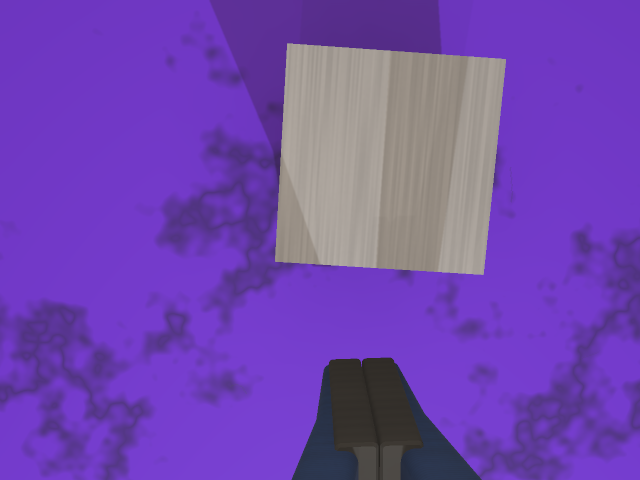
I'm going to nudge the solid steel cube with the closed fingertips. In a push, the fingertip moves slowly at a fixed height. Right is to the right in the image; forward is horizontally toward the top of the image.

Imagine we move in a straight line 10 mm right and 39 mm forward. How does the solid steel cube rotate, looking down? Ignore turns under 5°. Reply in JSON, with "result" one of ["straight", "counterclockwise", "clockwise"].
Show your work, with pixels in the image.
The push goes from [361, 388] to [406, 228].
In the image, it goes mostly up.
The center of mass is at [374, 167]. Projected to the push's height, it's at [378, 165].
The push's line passes right of the center of mass.
Pushing up, right of the center of mass, turns it counterclockwise.
Answer: {"result": "counterclockwise"}
